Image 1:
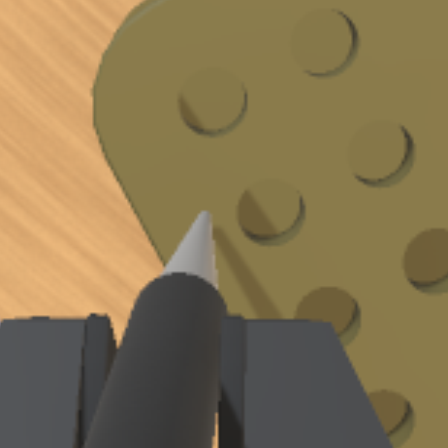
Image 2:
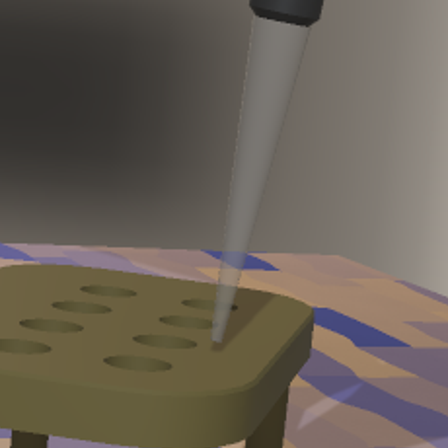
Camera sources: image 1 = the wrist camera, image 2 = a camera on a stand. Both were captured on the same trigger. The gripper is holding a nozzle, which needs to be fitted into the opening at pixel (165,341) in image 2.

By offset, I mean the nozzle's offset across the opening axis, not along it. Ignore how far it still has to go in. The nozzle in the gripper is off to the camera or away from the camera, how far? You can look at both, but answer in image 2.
To the camera, 4.3 mm.
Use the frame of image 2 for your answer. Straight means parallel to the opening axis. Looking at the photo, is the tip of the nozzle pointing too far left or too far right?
It's pointing too far left.
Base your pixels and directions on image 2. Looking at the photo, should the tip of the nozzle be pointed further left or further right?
It should be pointed further right.
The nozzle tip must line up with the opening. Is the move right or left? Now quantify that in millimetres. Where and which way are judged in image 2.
left, 5.6 mm
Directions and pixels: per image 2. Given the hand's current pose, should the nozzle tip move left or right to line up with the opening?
left
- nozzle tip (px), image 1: (204, 216)
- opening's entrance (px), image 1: (271, 212)
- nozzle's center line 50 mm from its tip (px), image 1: (166, 375)
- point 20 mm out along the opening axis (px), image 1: (287, 251)
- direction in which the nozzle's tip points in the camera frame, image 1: [0.00, -0.15, 0.99]
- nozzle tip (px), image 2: (216, 340)
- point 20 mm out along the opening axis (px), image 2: (183, 163)
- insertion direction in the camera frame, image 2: [-0.11, 0.99, 0.12]
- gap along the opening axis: 1.6 mm
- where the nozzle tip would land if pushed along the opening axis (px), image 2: (214, 354)
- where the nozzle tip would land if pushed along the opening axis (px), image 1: (204, 214)
